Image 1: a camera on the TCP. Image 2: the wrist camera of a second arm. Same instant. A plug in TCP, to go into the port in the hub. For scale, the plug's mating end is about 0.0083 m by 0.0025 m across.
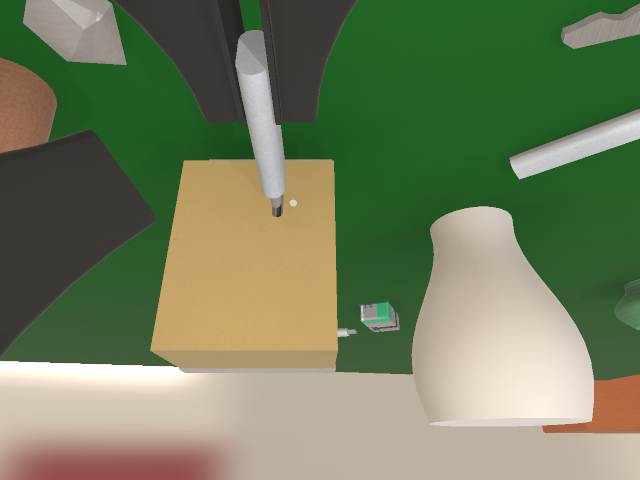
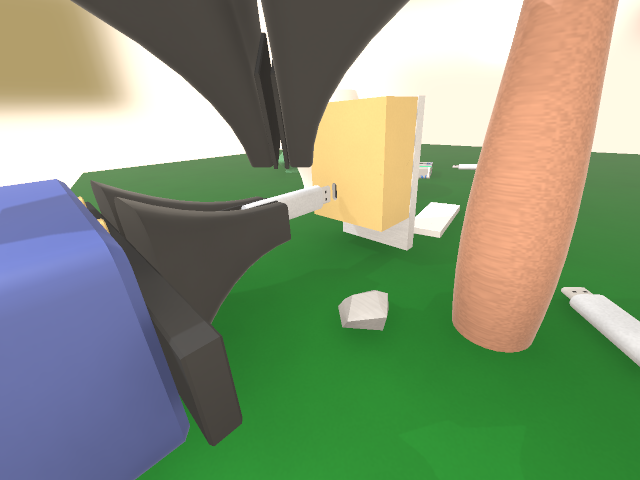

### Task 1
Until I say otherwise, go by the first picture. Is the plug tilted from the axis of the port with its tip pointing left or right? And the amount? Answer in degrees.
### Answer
0°
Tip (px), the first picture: [276, 195]
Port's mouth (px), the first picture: [277, 203]
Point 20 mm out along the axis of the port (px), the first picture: [270, 160]
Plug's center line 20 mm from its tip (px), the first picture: [269, 148]
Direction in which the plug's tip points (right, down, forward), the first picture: [0.00, 0.46, 0.89]
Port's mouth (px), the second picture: [334, 191]
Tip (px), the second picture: [328, 193]
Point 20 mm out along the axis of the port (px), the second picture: [305, 200]
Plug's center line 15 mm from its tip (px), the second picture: [306, 200]
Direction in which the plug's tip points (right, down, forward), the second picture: [0.71, -0.32, 0.63]
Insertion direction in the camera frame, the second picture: [0.71, -0.32, 0.63]
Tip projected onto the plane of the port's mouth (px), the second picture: [334, 192]
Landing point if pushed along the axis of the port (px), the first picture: [277, 202]
